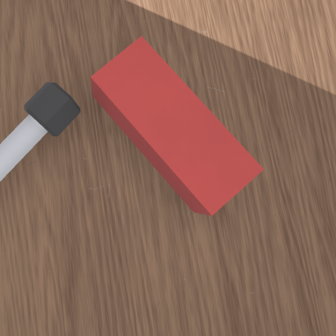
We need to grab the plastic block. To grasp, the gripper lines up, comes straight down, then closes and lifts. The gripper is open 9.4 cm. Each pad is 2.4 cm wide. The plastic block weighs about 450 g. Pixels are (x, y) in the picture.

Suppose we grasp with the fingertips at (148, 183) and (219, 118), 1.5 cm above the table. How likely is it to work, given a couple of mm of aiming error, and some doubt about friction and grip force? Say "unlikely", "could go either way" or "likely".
likely
